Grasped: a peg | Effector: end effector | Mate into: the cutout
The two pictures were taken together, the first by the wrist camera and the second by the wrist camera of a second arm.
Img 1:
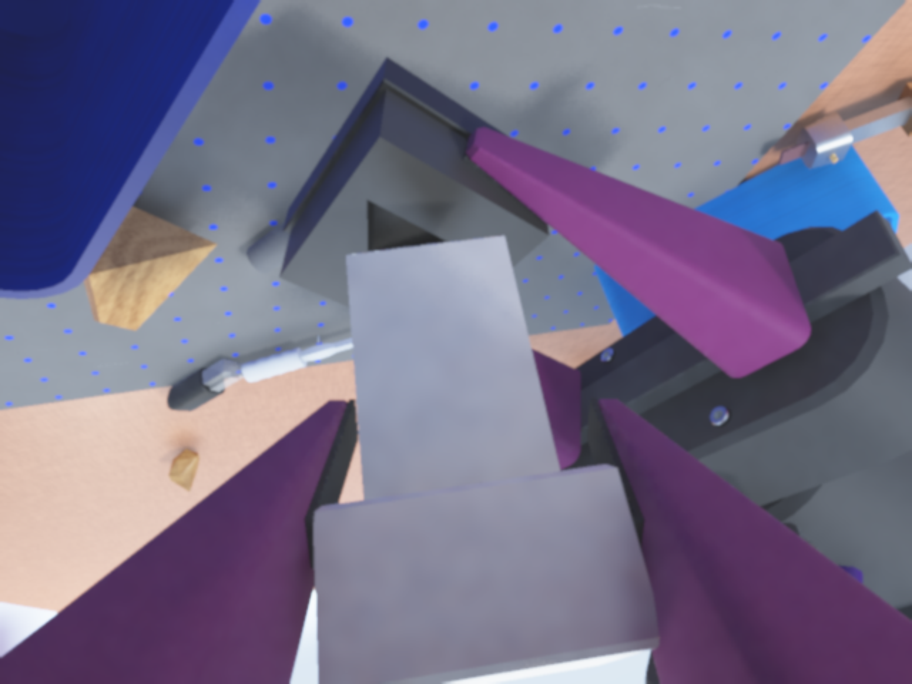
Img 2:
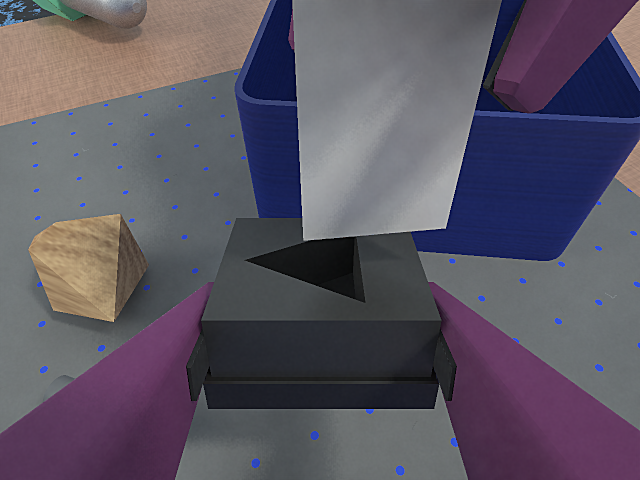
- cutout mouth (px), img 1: (408, 257)
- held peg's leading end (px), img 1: (427, 269)
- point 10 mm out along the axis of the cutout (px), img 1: (406, 292)
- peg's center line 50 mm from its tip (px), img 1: (467, 528)
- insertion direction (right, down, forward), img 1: [0.01, -0.80, 0.60]
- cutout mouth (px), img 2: (321, 260)
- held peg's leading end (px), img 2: (367, 211)
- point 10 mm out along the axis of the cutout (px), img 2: (321, 221)
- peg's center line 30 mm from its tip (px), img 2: (378, 72)
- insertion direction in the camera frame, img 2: [0.00, 0.85, 0.52]
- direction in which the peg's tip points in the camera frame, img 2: [0.01, 0.74, 0.67]
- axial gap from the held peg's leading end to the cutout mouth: 12 mm
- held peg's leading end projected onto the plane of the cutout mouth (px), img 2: (364, 257)
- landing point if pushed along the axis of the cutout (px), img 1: (429, 227)

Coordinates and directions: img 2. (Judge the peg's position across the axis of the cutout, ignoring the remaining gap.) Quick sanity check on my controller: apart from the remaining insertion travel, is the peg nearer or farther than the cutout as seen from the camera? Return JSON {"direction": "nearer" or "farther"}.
{"direction": "farther"}

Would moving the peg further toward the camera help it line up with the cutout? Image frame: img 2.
Yes

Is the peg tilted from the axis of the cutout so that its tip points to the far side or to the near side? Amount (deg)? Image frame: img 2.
far side, 11°

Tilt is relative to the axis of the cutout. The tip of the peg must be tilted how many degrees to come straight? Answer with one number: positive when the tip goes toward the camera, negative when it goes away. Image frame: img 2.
+11°

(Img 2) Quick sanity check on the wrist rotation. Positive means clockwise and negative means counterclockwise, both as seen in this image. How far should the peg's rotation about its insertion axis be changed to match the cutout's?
37°

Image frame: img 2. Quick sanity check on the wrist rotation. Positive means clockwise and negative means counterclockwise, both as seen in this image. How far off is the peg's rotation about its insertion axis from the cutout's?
-37°
